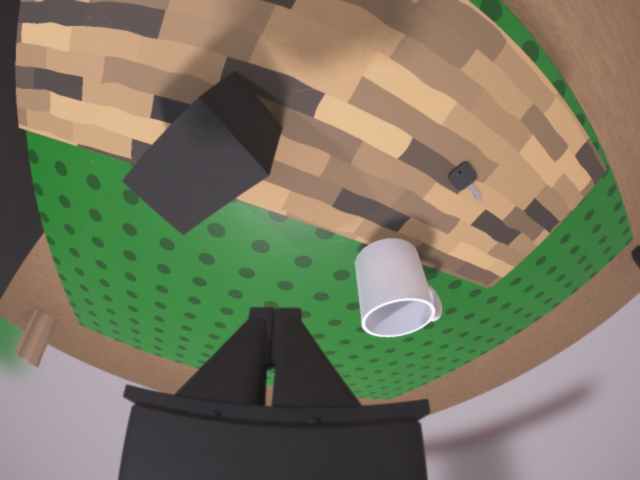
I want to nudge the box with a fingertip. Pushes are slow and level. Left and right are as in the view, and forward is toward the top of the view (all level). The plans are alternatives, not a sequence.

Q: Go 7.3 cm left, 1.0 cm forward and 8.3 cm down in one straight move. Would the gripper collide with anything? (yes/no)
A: yes

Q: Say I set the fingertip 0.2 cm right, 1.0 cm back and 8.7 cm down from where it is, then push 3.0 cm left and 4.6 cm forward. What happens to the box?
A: It slides, and turns counterclockwise by about 30° (seen from above).
